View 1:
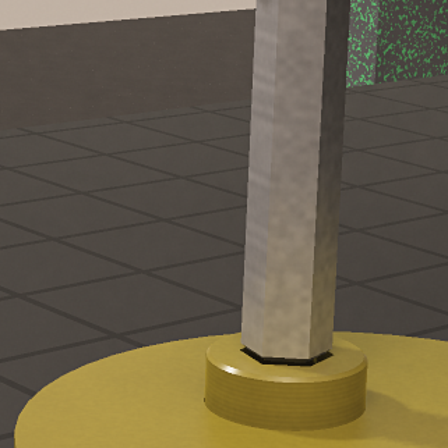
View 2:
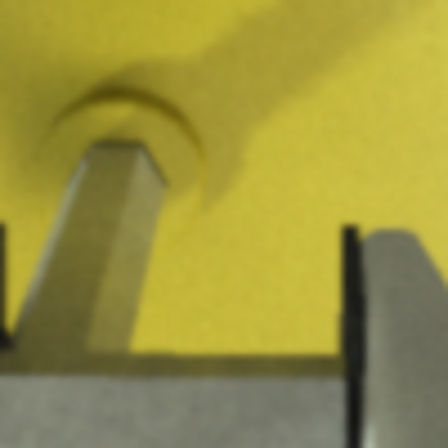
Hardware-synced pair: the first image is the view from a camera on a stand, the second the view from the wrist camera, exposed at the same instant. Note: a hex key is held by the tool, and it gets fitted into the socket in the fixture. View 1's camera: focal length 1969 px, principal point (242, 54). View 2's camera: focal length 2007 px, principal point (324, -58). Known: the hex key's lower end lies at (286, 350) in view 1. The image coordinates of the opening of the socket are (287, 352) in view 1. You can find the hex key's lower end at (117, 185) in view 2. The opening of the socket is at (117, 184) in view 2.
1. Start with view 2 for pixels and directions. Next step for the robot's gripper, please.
It's lined up and straight, so slide it straight in.
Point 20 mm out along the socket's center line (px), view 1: (295, 162)
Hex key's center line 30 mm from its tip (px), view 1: (300, 63)
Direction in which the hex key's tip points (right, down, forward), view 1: [-0.04, 0.99, 0.16]
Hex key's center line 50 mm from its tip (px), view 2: (58, 377)
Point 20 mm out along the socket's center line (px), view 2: (98, 248)
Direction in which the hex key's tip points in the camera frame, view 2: [-0.02, -0.16, 0.99]
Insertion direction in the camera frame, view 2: [-0.02, -0.16, 0.99]
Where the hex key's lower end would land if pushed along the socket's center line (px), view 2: (117, 184)
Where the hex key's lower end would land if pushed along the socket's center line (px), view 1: (286, 352)
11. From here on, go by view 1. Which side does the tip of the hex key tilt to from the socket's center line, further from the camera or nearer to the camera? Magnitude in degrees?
0 degrees
